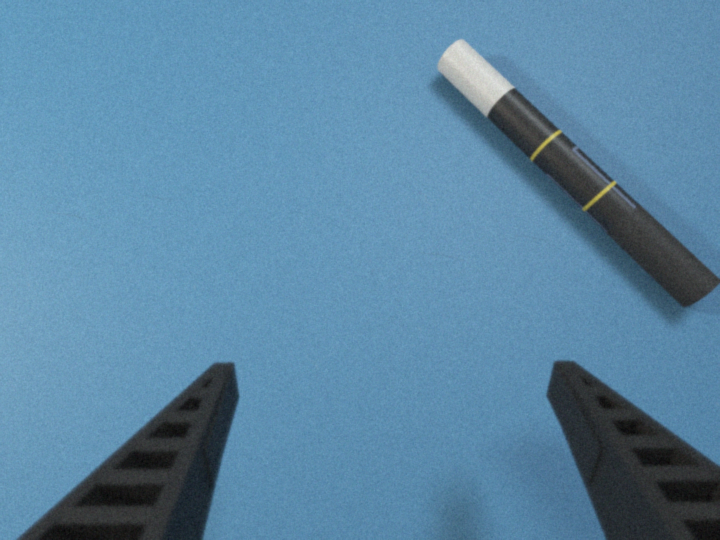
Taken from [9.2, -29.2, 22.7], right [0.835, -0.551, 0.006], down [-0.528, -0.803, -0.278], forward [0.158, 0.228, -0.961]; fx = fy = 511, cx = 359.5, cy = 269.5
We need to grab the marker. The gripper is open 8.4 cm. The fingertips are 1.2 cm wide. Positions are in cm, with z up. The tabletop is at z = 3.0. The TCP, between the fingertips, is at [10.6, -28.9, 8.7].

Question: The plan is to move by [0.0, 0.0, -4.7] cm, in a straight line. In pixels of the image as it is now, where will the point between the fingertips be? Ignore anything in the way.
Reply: [384, 388]

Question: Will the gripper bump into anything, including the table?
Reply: No.

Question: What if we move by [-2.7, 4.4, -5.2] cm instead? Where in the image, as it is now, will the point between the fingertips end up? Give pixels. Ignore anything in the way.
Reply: [260, 329]

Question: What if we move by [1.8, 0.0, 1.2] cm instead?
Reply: [456, 335]
